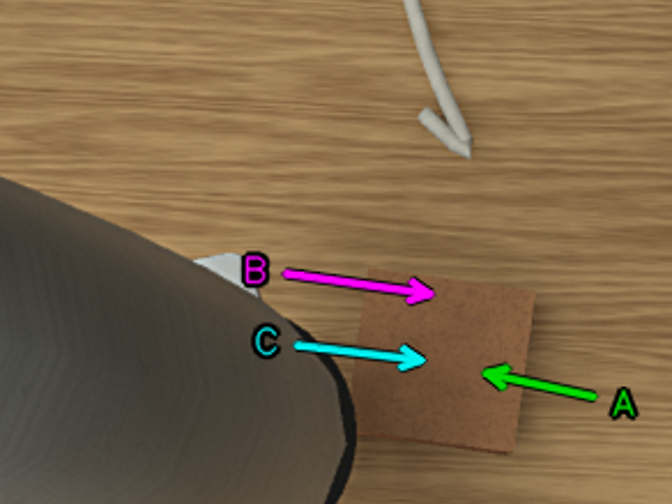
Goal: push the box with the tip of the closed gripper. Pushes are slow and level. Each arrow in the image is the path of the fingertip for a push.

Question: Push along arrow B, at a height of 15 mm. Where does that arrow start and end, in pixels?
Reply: From (286, 273) to (429, 293)

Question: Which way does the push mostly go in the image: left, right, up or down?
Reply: right

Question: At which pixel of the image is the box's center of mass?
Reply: (438, 363)

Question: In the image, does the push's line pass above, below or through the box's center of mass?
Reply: Above it

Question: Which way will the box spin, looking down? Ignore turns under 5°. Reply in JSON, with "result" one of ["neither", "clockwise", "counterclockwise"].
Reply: {"result": "clockwise"}
